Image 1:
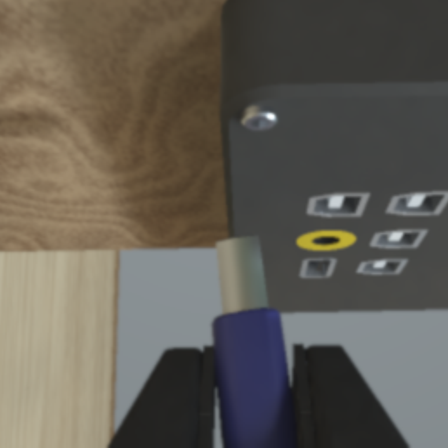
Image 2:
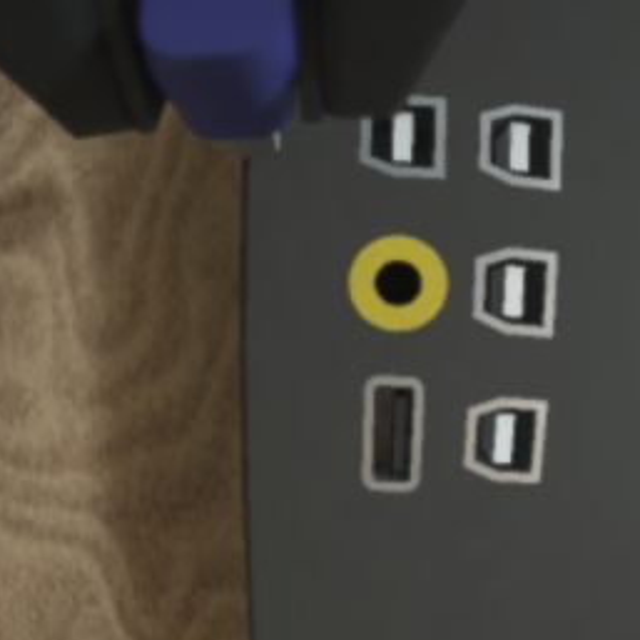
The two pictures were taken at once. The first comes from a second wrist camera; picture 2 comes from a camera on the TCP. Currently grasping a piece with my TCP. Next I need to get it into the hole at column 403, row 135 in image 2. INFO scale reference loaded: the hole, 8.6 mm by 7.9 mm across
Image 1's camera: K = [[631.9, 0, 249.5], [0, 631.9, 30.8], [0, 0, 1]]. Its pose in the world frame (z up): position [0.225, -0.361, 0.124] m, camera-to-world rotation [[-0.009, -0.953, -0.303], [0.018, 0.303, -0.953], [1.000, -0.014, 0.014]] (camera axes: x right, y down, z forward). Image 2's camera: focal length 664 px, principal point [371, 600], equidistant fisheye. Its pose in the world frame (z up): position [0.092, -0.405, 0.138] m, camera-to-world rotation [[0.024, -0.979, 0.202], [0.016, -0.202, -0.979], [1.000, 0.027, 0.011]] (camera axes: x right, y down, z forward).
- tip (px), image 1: [237, 244]
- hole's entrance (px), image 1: [336, 205]
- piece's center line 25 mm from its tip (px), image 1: [256, 409]
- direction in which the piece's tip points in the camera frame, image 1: [-0.13, -0.80, 0.59]
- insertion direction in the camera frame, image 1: [-0.02, -0.80, 0.59]
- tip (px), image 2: [247, 127]
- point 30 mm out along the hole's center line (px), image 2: [419, 44]
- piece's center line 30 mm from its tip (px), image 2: [219, 24]
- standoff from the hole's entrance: 6.4 mm
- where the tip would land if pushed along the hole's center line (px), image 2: [256, 140]
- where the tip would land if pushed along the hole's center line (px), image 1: [237, 208]
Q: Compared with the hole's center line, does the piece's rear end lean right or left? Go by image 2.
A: right
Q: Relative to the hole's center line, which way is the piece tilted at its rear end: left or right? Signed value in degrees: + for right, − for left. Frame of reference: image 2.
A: 6.0
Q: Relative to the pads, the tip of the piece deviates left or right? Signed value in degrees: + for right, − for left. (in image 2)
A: -6.2
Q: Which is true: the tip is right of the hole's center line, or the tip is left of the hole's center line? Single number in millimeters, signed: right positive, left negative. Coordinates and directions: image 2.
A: -17.6
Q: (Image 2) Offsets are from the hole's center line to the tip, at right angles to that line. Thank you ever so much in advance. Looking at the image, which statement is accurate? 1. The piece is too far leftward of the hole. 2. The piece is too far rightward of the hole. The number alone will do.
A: 1
